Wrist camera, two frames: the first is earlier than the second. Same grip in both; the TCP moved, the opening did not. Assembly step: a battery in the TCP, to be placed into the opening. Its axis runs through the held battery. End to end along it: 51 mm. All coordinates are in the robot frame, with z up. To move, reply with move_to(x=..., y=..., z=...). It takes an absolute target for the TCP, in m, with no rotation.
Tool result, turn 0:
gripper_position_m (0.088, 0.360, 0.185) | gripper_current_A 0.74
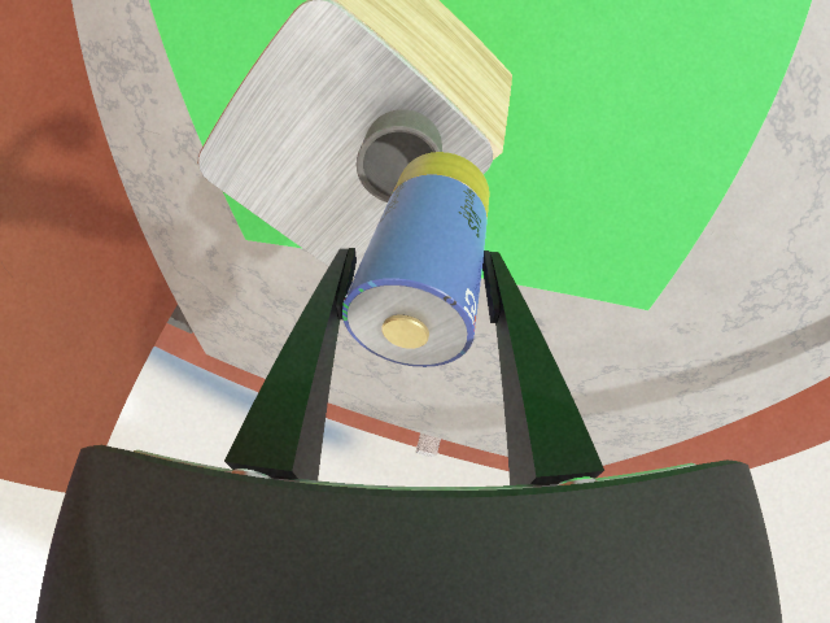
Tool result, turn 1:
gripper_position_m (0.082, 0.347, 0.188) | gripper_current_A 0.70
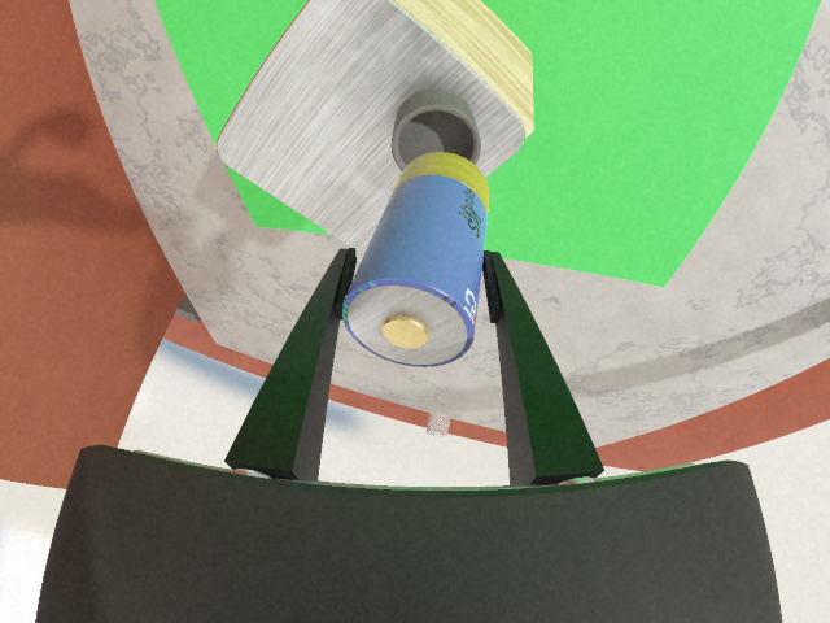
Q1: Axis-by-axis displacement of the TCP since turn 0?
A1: (-0.006, -0.013, 0.003)
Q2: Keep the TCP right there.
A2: move_to(x=0.082, y=0.347, z=0.188)
